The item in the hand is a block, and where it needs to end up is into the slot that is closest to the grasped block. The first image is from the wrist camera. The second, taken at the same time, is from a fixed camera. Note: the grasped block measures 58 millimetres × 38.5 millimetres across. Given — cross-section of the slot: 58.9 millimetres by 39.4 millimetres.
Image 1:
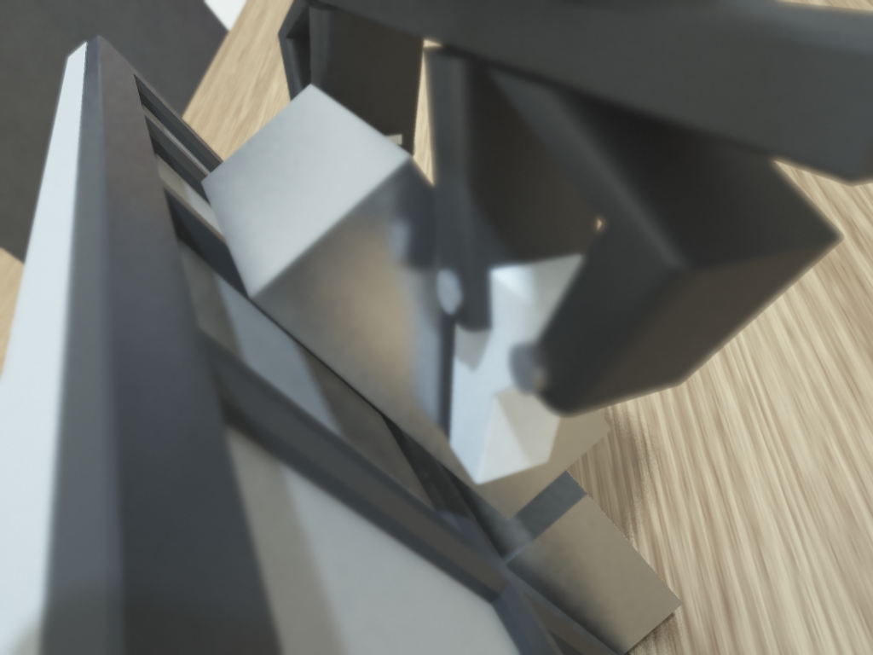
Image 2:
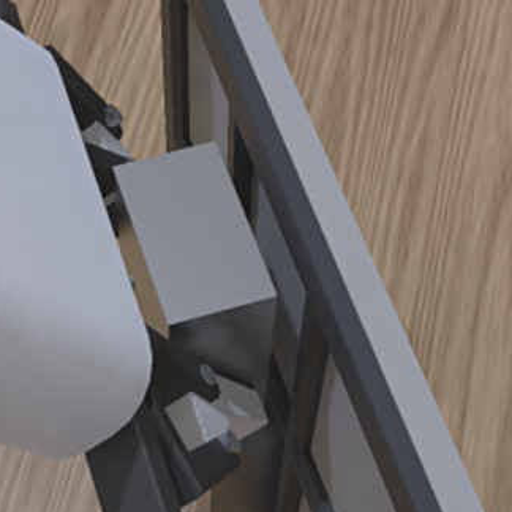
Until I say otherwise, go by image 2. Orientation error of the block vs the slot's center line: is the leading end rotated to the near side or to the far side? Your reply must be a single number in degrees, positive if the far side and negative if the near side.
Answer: 1
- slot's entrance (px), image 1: (334, 378)
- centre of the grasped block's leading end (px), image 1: (359, 356)
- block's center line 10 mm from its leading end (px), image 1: (408, 313)
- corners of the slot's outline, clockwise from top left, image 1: (174, 199), (394, 402), (485, 546), (211, 329)
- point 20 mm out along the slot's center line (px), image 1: (433, 292)
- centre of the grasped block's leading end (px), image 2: (240, 294)
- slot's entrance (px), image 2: (262, 288)
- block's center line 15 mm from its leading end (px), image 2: (174, 312)
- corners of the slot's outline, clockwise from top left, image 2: (237, 132), (301, 289), (283, 424), (231, 287)
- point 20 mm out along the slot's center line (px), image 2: (174, 312)
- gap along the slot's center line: 5.1 mm
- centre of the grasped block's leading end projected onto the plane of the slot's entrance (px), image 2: (262, 288)
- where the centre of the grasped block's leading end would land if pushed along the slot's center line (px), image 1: (334, 378)
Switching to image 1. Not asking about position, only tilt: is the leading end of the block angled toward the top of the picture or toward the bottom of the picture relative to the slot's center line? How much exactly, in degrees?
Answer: 1° down
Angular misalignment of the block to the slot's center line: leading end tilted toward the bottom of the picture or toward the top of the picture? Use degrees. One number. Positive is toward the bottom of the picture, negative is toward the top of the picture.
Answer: 1
